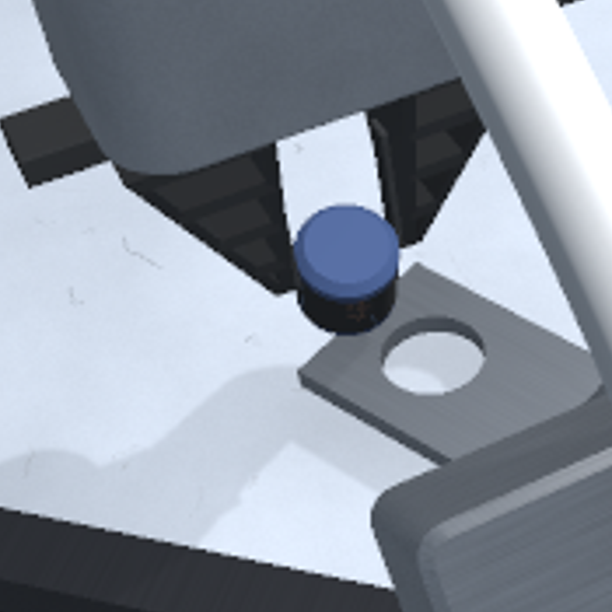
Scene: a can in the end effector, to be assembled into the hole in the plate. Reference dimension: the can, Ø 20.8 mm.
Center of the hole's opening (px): (432, 354)
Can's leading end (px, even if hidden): (346, 295)
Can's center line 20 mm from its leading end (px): (347, 248)
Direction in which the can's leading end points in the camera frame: [-0.14, 0.35, 0.93]
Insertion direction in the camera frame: [0.02, 0.61, 0.79]
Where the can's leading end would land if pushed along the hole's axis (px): (350, 318)
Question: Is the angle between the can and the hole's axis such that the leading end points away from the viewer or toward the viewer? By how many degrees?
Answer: Away, 18°
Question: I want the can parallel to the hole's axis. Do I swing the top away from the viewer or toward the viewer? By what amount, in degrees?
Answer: Away, 18°
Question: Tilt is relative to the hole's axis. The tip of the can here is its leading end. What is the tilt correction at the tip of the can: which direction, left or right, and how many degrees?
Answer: Right, 6°
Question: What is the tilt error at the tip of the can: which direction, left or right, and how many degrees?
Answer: Left, 6°
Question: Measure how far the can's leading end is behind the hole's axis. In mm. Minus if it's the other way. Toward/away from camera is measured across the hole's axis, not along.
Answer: 13.8
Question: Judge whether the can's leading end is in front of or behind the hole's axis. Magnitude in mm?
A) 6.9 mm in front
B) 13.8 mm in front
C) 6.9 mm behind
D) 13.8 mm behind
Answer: D
